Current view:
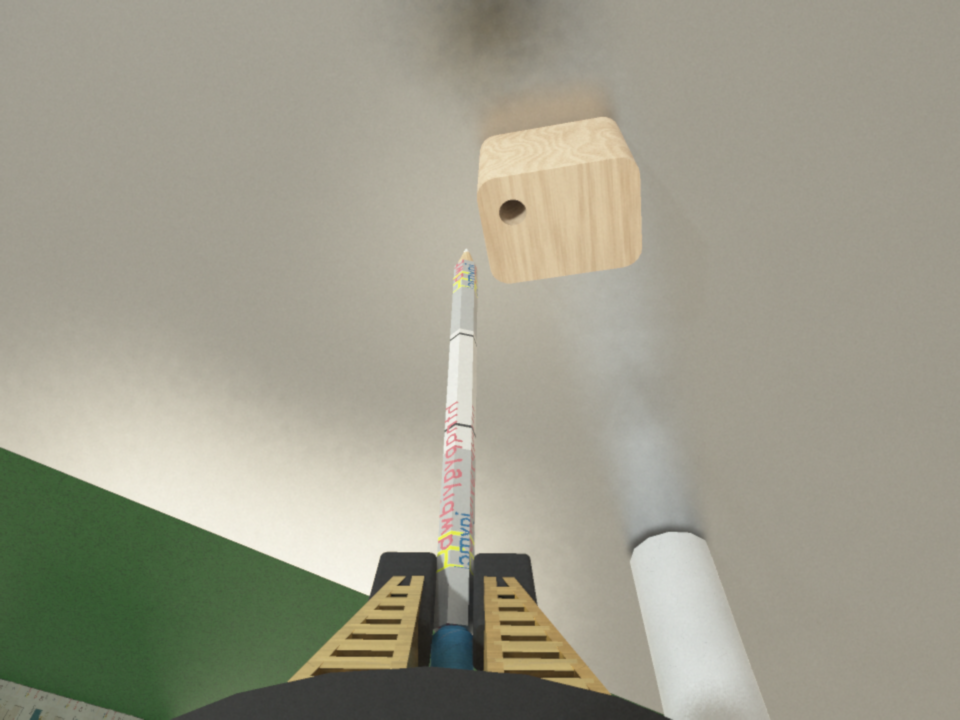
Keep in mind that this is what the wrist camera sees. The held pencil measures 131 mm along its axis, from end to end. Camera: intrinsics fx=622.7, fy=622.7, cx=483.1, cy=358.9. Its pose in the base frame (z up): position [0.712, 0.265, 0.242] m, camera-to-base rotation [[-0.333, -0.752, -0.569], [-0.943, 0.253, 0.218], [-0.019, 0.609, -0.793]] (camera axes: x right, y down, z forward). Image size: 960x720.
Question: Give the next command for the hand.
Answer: Tilt the held pencil's rear end 6 deg towards the camera, pivoting on its leading end. Move the held pencil 14.6 mm right and 1.3 mm towards the camera. Then slide it straight in.
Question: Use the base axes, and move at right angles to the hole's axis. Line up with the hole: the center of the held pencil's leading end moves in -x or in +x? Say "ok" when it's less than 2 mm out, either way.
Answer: -x
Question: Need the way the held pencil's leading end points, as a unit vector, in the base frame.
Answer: [0.10, -0.01, -1.00]
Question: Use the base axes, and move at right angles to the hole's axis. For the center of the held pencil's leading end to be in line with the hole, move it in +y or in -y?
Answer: -y
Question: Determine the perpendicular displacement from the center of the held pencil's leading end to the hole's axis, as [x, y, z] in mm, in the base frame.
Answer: [-3.9, -14.2, 0.0]
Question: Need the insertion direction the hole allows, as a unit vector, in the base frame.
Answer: [0.00, 0.00, -1.00]
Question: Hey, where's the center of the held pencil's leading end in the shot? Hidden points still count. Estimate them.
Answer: [466, 249]
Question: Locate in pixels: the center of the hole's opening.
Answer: [512, 212]
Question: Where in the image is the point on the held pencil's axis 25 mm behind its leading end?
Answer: [465, 299]
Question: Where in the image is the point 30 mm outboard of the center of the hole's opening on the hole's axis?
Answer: [514, 254]
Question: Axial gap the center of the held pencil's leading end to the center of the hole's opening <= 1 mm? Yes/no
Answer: no
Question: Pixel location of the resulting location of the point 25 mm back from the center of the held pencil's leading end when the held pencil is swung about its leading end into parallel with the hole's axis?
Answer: [463, 291]
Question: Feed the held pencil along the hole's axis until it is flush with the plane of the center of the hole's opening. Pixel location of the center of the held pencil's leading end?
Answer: [469, 215]
